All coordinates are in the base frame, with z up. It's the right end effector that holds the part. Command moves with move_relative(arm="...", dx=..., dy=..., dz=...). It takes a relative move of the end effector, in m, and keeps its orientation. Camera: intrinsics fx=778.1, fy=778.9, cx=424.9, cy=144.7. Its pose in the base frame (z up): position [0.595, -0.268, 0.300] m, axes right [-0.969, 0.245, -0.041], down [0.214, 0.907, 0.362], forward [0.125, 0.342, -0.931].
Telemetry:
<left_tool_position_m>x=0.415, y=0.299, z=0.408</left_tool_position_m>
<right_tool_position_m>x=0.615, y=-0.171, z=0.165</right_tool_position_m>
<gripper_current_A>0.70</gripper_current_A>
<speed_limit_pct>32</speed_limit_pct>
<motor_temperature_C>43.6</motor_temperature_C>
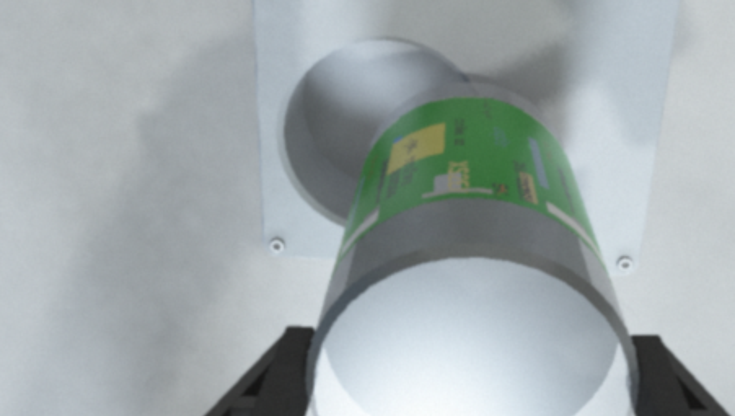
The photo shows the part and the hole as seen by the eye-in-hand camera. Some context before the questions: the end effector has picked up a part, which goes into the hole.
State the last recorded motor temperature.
43.6 C
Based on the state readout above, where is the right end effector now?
x=0.615, y=-0.171, z=0.165
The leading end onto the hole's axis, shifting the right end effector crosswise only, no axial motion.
move_relative(arm="right", dx=0.024, dy=-0.015, dz=0.000)
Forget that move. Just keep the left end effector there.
move_relative(arm="left", dx=0.000, dy=0.000, dz=0.000)
